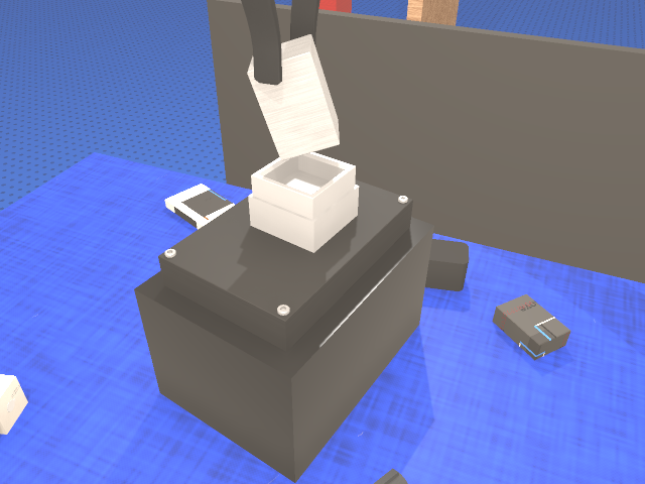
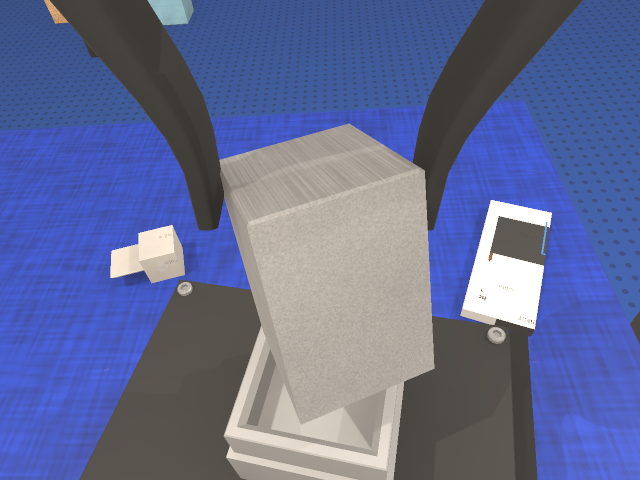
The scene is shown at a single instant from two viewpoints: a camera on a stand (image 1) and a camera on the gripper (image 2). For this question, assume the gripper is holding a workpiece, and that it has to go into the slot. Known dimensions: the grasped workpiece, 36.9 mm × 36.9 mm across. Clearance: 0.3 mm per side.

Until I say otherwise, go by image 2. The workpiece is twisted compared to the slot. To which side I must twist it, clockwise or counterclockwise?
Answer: Clockwise

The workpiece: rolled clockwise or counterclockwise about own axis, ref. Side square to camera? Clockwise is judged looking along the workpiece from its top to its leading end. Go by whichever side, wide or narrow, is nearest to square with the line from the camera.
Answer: counterclockwise

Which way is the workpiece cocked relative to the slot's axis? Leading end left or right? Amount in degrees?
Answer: right, 3 deg

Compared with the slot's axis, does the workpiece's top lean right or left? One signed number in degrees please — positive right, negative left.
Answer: -3

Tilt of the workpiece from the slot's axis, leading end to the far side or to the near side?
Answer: near side

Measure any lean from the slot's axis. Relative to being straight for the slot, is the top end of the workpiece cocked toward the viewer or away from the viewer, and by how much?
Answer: Away from the viewer, 17°

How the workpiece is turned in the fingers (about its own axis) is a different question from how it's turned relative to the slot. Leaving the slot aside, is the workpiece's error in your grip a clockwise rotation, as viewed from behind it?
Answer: No

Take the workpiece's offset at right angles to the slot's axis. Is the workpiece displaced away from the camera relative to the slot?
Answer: No

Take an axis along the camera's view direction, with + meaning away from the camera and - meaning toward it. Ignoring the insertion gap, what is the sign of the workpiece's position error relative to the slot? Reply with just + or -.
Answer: -
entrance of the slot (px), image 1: [304, 170]
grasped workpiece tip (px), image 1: [310, 140]
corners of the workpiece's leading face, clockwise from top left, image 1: [285, 136], [337, 121], [338, 144], [282, 160]
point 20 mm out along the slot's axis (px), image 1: [303, 141]
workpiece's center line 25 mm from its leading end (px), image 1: [298, 103]
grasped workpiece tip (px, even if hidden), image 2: [341, 350]
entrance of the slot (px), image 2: [320, 373]
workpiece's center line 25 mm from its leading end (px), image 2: [329, 279]
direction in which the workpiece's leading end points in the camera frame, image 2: [0.16, 0.85, 0.51]
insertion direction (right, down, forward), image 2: [0.08, 0.66, 0.74]
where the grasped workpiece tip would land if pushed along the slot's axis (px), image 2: [344, 377]
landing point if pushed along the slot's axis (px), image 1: [311, 165]
